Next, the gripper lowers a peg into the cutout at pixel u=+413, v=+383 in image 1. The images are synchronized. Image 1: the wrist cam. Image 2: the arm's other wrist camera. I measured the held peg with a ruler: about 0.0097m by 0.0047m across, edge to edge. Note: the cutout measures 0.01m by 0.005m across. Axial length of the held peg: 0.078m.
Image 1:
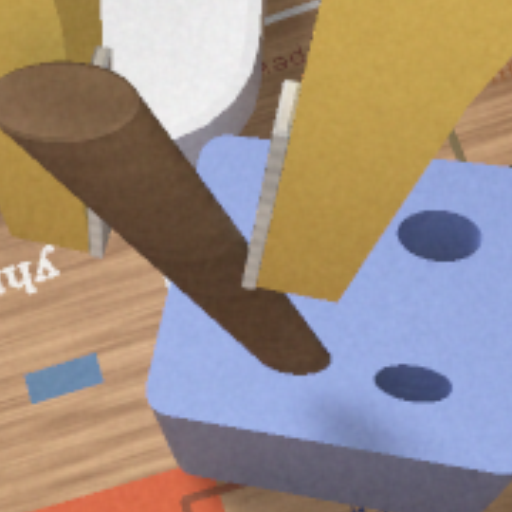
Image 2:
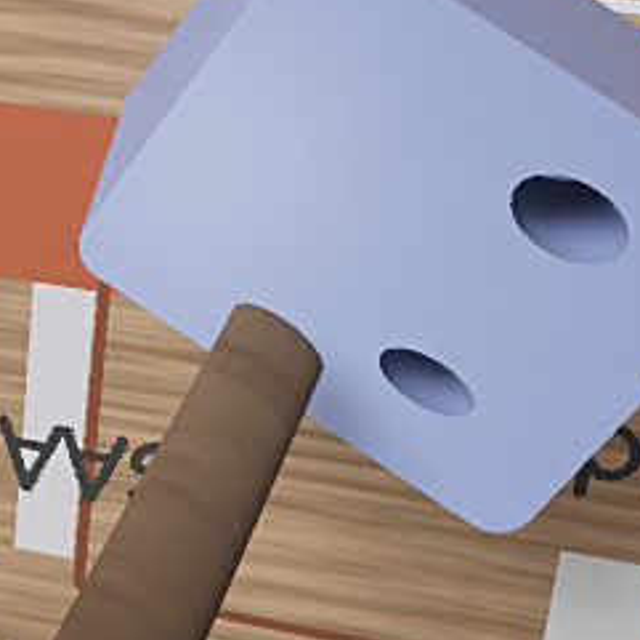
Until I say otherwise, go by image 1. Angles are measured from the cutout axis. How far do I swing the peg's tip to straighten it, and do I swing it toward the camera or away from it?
10°, toward the camera
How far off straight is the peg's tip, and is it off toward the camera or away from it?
10°, away from the camera
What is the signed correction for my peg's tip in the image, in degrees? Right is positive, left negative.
-8°
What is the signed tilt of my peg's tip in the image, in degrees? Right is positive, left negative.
8°
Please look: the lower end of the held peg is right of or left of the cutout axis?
left
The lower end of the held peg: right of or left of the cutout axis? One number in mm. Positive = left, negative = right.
+15.4
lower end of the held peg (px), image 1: [293, 356]
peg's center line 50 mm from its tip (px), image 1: [189, 243]
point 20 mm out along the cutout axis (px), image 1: [433, 328]
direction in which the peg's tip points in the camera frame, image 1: [0.34, 0.09, 0.94]
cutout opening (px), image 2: [426, 382]
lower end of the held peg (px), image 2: [278, 338]
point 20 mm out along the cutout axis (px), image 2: [436, 505]
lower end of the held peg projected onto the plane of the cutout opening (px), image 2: [280, 302]
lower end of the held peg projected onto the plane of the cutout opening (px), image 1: [293, 374]
